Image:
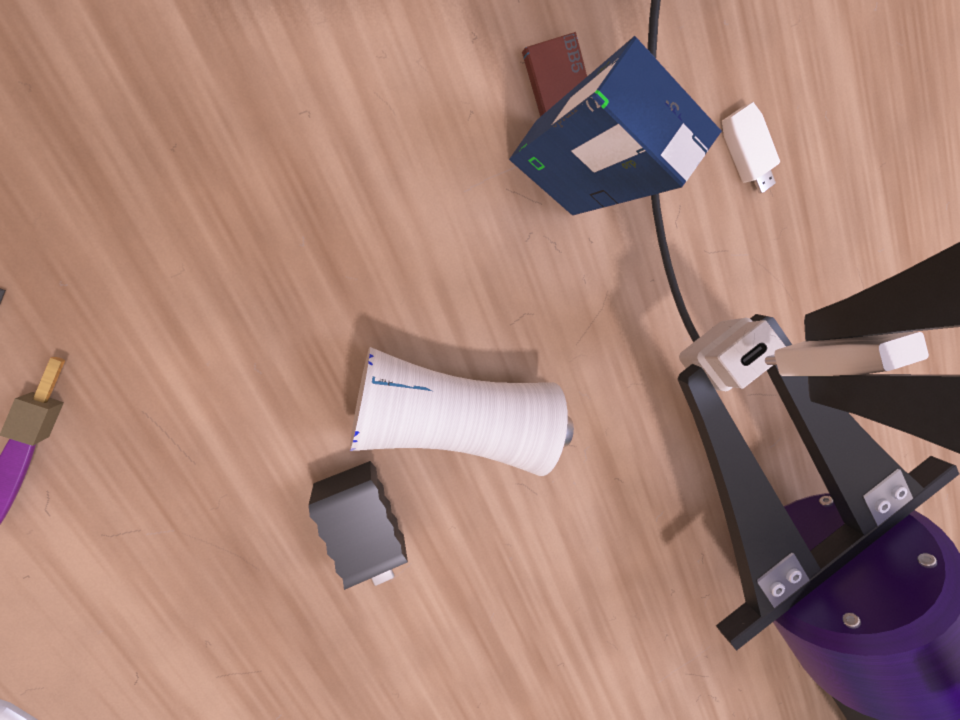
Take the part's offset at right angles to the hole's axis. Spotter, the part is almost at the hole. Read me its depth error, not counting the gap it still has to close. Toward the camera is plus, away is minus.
-2.5 mm

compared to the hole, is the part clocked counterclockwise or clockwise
clockwise

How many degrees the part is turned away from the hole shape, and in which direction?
23° clockwise

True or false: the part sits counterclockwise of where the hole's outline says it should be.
False.

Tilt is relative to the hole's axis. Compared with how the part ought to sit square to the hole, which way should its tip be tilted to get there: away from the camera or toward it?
Away from the camera

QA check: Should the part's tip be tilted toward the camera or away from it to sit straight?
The tip should be tilted 9° away from the camera.

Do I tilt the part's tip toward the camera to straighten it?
No.

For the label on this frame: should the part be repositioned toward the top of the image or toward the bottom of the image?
Top

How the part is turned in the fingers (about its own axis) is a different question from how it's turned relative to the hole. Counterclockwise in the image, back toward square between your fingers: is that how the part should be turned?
No

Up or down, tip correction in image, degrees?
Up 3°

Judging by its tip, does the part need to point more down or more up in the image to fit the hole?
up

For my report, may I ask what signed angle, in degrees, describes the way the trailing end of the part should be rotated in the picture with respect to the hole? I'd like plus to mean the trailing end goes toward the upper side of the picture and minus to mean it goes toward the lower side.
-3°
